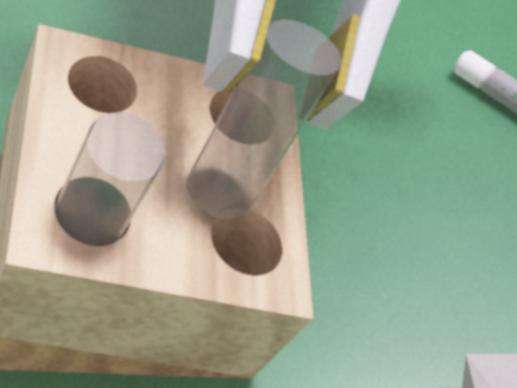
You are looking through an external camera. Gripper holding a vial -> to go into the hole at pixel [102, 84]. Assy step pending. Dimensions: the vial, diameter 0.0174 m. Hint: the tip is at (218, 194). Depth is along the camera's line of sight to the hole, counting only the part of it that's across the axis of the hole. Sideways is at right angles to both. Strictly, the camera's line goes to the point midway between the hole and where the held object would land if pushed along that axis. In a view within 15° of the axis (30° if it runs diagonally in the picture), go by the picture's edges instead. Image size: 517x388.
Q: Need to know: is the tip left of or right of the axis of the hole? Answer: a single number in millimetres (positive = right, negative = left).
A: 39
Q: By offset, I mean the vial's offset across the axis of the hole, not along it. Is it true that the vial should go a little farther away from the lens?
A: Yes
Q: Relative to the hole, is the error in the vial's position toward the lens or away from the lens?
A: Toward the lens
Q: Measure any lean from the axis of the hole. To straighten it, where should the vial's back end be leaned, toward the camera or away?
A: It should be leaned toward the camera.
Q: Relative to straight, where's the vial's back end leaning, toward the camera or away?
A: It's leaning away from the camera.
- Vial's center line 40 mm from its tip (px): (287, 75)
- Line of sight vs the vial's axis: 48°
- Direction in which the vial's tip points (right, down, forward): [-0.33, 0.69, 0.64]
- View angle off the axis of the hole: 42°
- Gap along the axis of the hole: 1 mm
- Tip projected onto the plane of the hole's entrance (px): (216, 197)
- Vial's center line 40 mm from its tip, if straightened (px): (285, 95)
